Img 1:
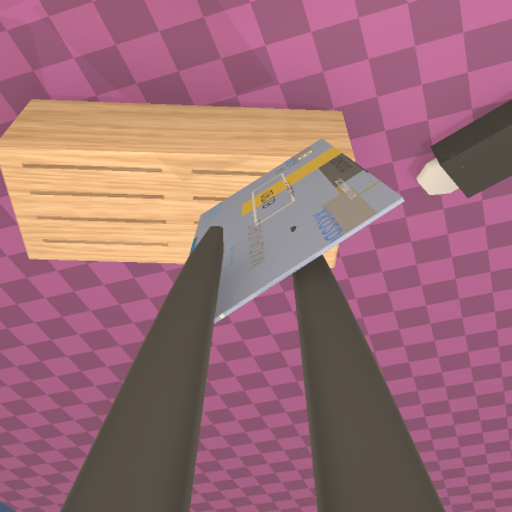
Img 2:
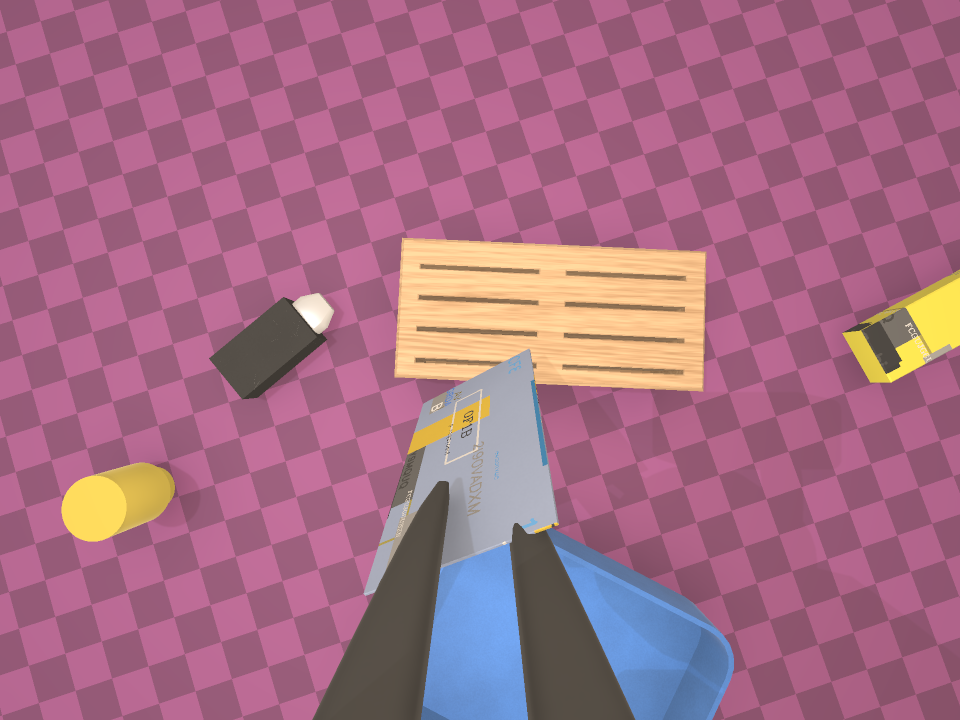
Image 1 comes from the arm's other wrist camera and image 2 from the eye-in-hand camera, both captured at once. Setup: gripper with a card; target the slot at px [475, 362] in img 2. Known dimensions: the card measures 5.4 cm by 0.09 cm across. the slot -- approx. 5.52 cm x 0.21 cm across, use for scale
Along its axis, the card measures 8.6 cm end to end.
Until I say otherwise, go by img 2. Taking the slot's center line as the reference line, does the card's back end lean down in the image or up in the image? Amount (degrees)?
30° down

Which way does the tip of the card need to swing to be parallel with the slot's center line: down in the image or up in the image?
Down

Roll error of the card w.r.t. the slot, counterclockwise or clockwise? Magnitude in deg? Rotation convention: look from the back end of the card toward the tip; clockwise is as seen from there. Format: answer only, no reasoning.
34° counterclockwise

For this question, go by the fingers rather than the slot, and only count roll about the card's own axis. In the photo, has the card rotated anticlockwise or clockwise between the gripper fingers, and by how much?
It has rotated 32° anticlockwise between the fingers.

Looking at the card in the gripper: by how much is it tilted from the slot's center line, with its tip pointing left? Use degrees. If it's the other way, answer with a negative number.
-3

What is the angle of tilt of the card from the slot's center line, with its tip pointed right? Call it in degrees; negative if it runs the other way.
+3

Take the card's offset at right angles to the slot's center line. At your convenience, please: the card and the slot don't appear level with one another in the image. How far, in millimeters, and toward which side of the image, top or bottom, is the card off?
Toward the bottom, 6.8 mm

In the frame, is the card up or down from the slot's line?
It's down from the line in the frame.

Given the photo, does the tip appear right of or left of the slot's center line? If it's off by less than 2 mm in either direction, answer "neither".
neither
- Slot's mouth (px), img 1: [261, 174]
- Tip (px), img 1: [262, 177]
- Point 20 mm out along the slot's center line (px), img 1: [261, 212]
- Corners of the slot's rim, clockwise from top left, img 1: [193, 170], [328, 175], [328, 179], [193, 174]
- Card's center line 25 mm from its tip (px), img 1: [266, 194]
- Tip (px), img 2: [474, 377]
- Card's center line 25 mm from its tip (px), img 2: [470, 411]
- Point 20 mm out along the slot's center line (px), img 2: [475, 361]
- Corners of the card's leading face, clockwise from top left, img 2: [425, 401], [526, 349], [527, 351], [427, 403]
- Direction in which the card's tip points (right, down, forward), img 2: [0.04, -0.46, 0.89]
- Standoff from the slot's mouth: 8.9 mm
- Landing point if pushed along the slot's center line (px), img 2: [474, 377]
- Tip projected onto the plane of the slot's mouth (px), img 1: [262, 161]
